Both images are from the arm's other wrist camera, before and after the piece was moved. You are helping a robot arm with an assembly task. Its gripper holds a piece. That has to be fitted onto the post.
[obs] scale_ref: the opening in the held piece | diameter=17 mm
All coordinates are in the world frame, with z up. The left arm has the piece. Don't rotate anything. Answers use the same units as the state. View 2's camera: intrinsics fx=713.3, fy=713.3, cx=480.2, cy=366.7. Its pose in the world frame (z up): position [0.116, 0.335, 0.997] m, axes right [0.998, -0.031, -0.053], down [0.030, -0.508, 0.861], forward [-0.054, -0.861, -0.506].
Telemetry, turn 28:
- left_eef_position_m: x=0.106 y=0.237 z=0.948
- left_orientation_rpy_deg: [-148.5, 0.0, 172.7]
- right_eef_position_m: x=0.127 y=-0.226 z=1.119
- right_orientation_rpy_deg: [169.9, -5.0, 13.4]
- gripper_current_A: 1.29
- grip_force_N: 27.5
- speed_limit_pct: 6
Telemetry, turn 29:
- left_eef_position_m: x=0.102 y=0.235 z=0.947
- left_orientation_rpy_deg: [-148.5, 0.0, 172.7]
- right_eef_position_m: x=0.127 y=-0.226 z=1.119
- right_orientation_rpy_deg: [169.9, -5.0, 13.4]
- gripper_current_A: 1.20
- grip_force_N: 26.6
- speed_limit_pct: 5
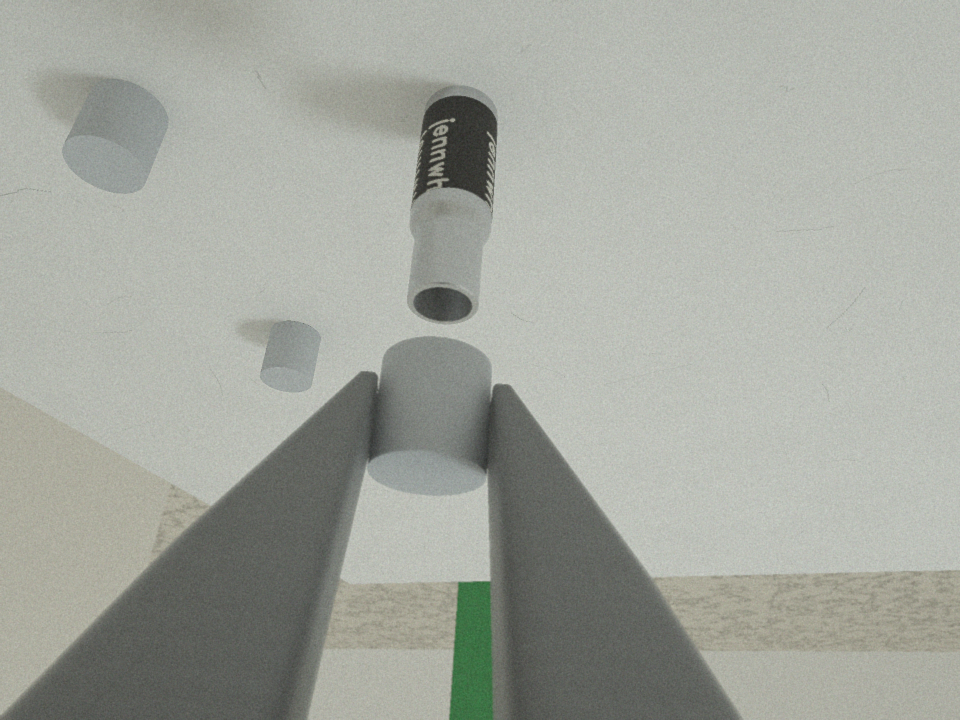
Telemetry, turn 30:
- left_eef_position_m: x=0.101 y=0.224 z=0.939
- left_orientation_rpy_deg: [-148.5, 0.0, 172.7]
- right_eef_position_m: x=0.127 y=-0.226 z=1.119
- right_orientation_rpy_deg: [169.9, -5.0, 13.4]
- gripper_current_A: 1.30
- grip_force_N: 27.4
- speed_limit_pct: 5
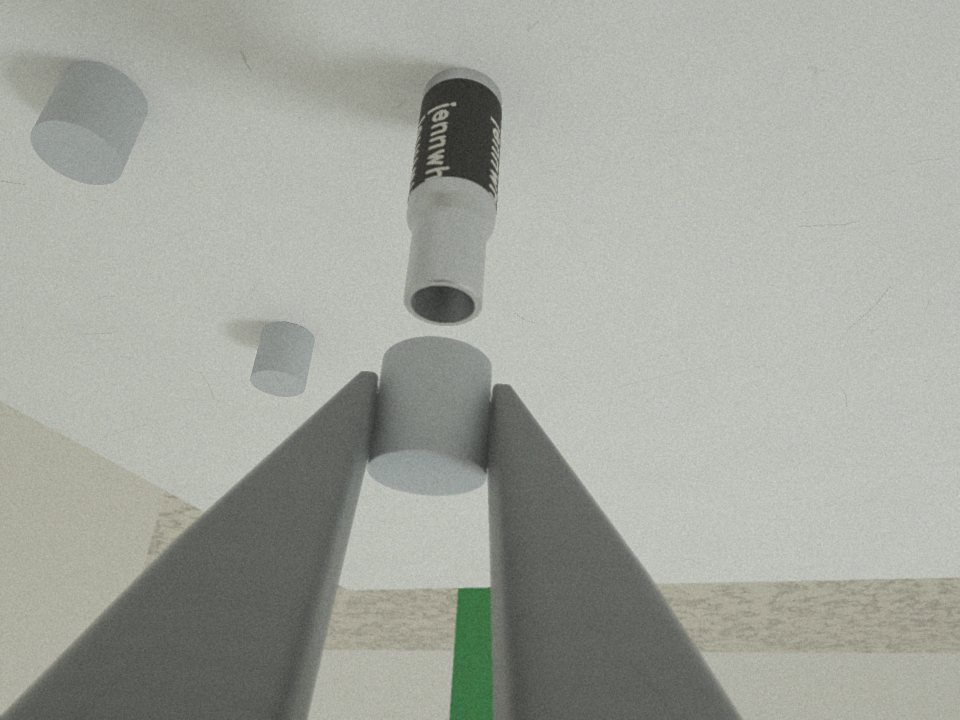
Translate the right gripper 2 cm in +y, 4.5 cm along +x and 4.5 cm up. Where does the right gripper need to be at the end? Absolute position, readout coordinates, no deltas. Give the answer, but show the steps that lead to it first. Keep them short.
Now at x=0.127 y=-0.226 z=1.119
Move by x=0.045 y=0.020 z=0.045
x: 0.127 + 0.045 = 0.172
y: -0.226 + 0.020 = -0.206
z: 1.119 + 0.045 = 1.164
=> x=0.172 y=-0.206 z=1.164
